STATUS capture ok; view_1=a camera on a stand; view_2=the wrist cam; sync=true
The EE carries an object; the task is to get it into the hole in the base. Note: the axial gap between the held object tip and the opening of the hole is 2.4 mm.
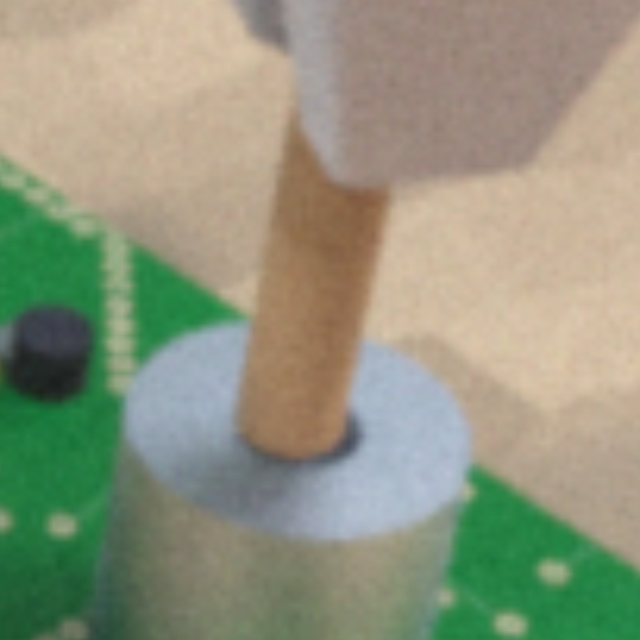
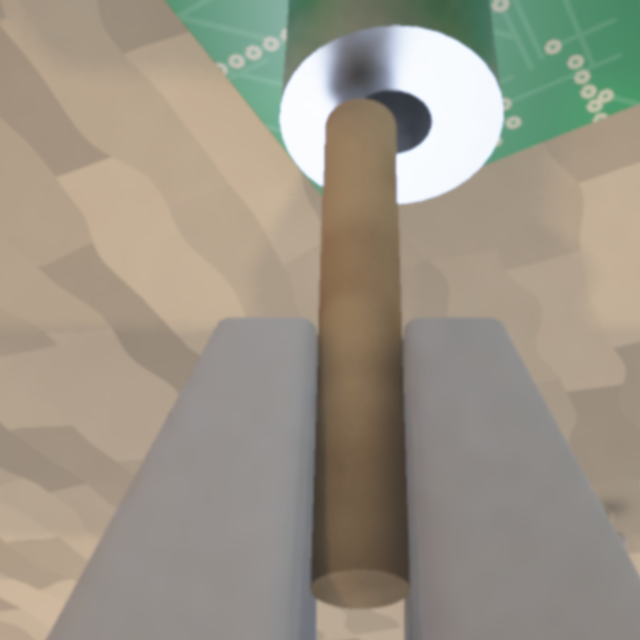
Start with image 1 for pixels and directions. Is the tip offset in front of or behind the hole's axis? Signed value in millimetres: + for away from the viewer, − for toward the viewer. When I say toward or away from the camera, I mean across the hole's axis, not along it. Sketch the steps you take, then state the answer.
Image 1: tip at (288, 422), hole at (297, 426)
Image 2: tip at (360, 128), hole at (391, 123)
Let g be the gap along the axis, d the offset away from image 1's camera, and s the offset to the right in image 1
s ≈ -0.5 mm
In image 1 it looks 0.1 mm out along the axis: 0.78 g + 0.62 d = 0.1
In image 2 it looks -2.3 mm across the axis (right is positive): 0.88 d - 0.48 s = -2.3
Solving: g = 2.4 mm, d = -2.9 mm
Final answer: -2.9
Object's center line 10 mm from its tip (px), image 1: (320, 255)
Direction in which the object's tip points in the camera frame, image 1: [0.00, 0.75, 0.66]
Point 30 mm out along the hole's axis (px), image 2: (401, 475)
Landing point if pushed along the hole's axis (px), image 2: (360, 105)
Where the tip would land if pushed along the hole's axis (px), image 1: (280, 461)
